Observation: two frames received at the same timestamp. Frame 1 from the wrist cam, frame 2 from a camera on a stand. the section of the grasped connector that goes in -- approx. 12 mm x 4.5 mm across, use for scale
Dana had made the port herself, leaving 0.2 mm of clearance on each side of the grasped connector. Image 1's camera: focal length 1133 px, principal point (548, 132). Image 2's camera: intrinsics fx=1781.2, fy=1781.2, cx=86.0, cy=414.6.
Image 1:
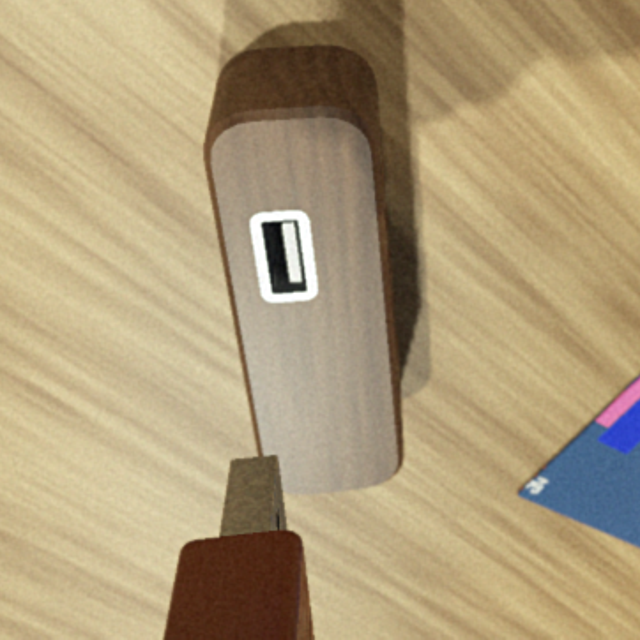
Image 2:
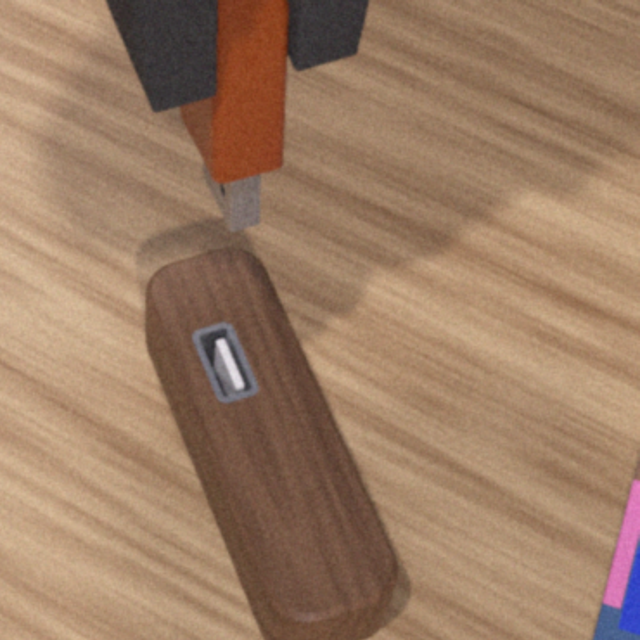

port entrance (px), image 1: (284, 257)
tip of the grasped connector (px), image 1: (260, 503)
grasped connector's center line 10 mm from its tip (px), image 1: (252, 581)
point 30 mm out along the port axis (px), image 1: (269, 431)
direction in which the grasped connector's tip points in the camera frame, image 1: [-0.15, -0.41, 0.90]
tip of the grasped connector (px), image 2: (231, 200)
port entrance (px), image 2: (225, 362)
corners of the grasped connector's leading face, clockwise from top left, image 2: (202, 176), (231, 168), (260, 225), (230, 233)
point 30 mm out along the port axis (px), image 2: (232, 260)
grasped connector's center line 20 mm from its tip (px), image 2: (231, 98)
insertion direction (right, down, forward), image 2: [0.03, 0.48, 0.88]
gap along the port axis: 41.8 mm
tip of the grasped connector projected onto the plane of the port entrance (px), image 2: (220, 349)
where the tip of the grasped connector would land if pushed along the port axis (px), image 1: (283, 241)
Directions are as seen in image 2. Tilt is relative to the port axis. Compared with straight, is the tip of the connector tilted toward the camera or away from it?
The tip is tilted 8° toward the camera.
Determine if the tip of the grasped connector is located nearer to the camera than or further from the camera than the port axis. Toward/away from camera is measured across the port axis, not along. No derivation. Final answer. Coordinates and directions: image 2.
further
